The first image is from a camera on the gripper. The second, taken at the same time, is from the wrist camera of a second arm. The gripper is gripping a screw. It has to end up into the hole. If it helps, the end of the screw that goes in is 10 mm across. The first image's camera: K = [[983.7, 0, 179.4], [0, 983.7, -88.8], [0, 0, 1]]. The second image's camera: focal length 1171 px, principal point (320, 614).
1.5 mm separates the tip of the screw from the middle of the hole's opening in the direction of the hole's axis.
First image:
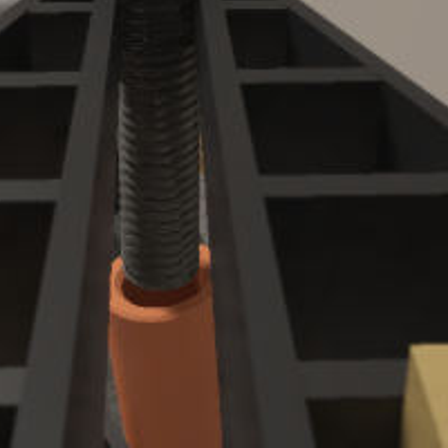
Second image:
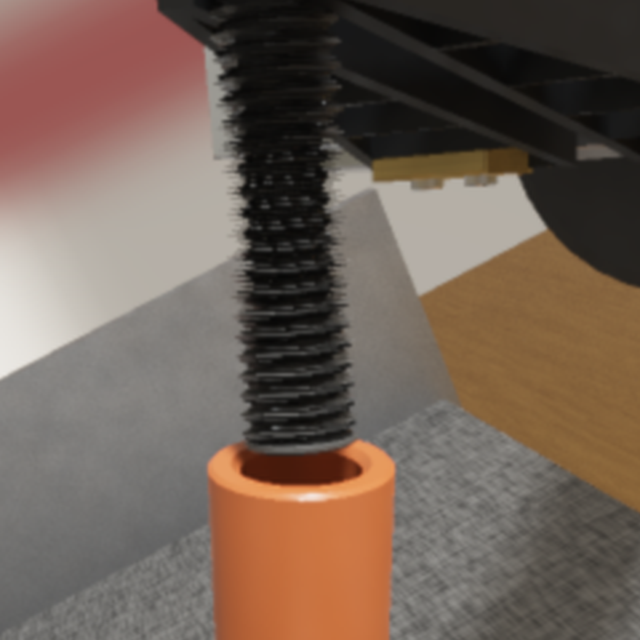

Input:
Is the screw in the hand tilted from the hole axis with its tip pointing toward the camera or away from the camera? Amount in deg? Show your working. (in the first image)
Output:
If it were straight, the screw would be seen about 55° from end-on
It's seen about 50° from end-on
Its rear end leans 55 - 50 = 5° toward the camera, so its tip points away from the camera
So: 5 degrees away

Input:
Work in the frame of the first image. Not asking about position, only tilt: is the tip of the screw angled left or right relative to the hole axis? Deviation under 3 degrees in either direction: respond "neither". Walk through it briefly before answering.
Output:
Tip at (160, 265)
30 mm back along its center line: (158, 52)
If it were straight, that would be at (125, 44)
The difference has a component of 30.5 px right
At about 8.7 px/mm, that's 30.5 / 8.7 = 3.5 mm
Its rear end leans asin(3.5 / 30) = 7° that way, so its tip points left
So: Left
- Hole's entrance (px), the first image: (162, 276)
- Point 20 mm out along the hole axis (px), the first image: (139, 132)
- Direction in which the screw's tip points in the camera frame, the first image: [0.00, 0.94, 0.35]
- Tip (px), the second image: (301, 445)
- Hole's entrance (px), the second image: (301, 461)
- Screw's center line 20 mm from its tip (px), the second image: (285, 194)
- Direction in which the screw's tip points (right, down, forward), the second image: [0.06, 0.94, 0.32]
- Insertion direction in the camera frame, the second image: [0.00, 0.89, 0.45]
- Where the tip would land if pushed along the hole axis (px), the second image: (301, 461)
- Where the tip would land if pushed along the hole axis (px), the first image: (162, 276)
